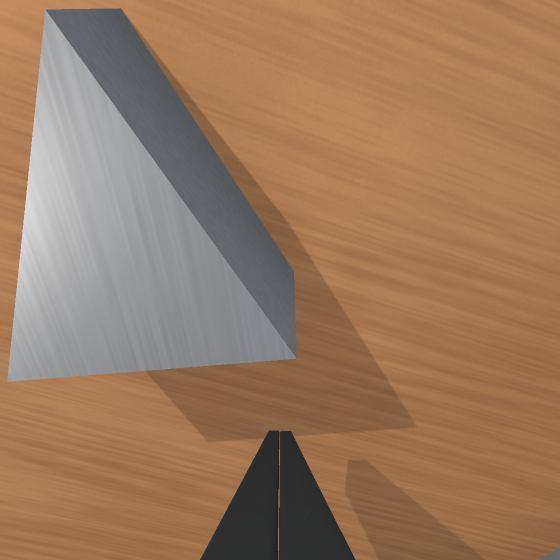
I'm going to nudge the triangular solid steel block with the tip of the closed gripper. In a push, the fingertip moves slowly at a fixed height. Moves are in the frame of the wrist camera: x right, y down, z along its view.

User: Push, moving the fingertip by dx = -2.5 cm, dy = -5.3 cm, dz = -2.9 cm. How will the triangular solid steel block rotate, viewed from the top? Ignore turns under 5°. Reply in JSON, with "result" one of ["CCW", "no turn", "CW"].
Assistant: {"result": "CCW"}

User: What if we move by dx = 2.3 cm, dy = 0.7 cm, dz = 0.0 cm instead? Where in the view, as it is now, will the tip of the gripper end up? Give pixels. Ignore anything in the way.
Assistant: [359, 474]

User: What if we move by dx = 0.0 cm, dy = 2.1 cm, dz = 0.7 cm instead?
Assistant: [279, 511]
